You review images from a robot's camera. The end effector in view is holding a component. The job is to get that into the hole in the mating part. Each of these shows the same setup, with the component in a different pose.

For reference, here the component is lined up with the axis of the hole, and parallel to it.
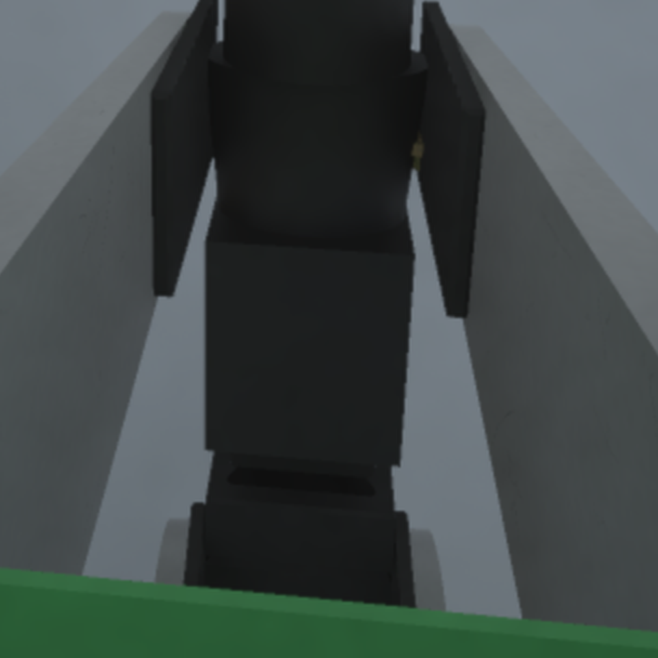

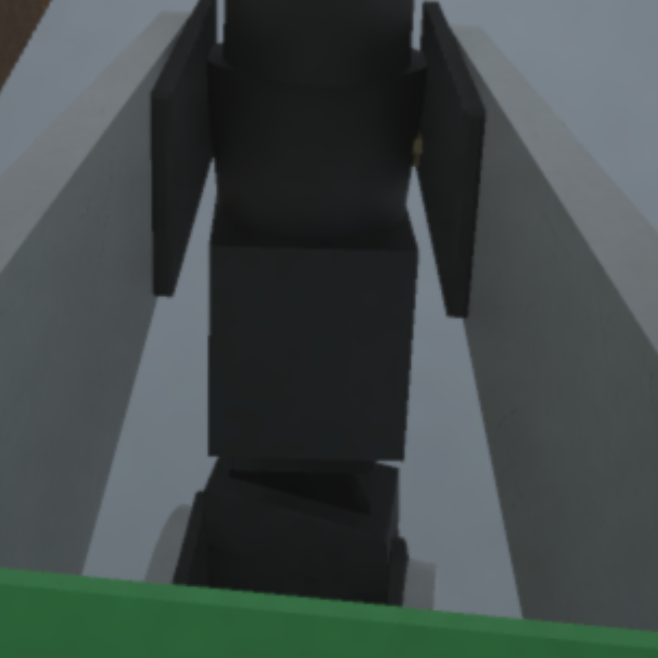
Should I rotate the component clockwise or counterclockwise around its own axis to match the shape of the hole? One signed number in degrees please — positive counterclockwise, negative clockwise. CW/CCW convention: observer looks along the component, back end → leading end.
-17
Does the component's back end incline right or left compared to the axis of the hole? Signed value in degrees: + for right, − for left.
3
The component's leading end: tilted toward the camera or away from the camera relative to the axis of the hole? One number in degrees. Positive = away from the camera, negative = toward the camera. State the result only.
2
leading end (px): [302, 454]
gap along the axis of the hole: 3.1 mm
